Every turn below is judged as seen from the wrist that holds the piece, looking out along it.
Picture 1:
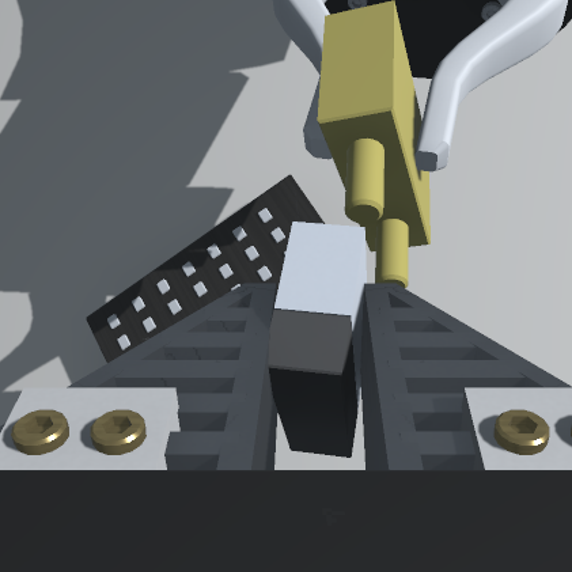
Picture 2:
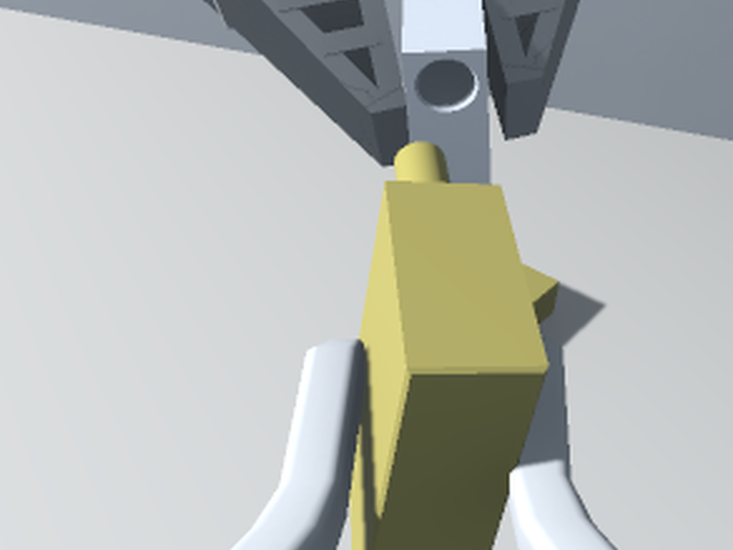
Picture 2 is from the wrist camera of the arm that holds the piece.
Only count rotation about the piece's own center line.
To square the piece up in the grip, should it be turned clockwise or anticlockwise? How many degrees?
Anticlockwise, 12 deg
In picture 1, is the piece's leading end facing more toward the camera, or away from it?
Toward
